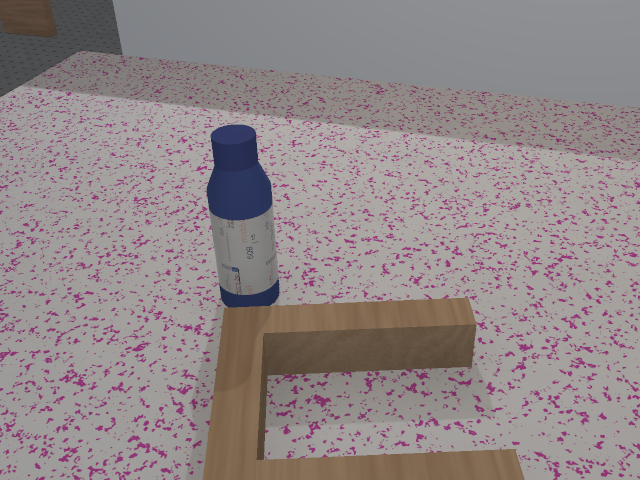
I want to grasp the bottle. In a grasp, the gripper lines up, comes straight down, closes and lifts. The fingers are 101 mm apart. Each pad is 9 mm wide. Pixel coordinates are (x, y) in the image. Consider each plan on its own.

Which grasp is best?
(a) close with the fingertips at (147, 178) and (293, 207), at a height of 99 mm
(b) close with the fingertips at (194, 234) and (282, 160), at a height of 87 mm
(b)
